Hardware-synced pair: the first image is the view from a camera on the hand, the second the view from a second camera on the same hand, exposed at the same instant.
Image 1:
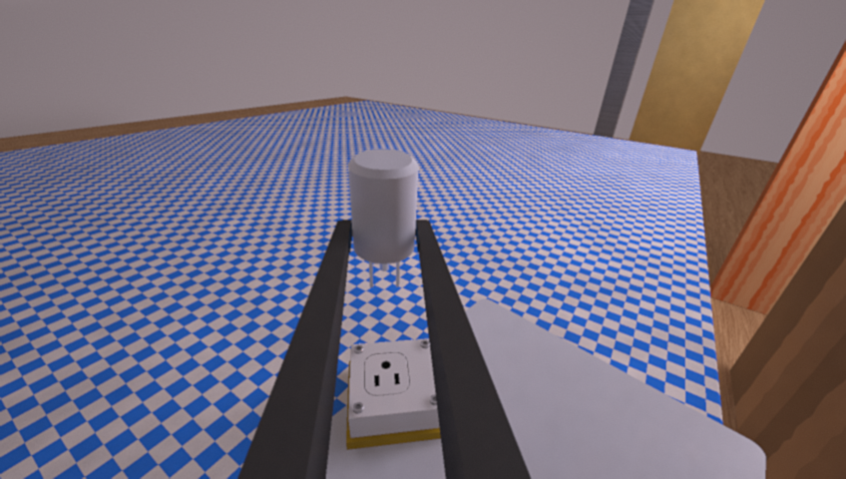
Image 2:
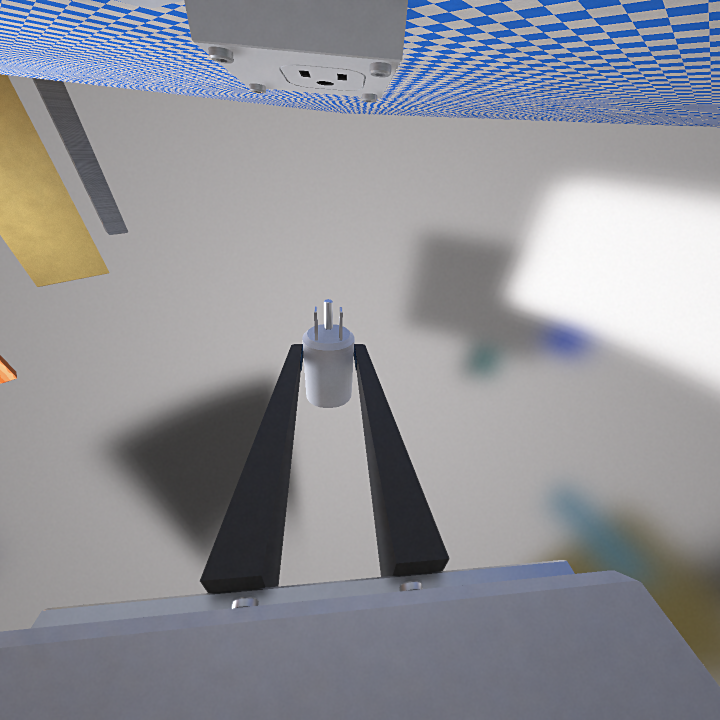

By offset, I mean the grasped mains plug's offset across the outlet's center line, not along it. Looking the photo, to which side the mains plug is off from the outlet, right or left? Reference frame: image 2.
Right

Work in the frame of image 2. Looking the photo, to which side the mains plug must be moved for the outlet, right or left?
Left

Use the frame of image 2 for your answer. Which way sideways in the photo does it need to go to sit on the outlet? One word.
left

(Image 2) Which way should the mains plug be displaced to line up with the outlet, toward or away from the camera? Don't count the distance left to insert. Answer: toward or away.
away
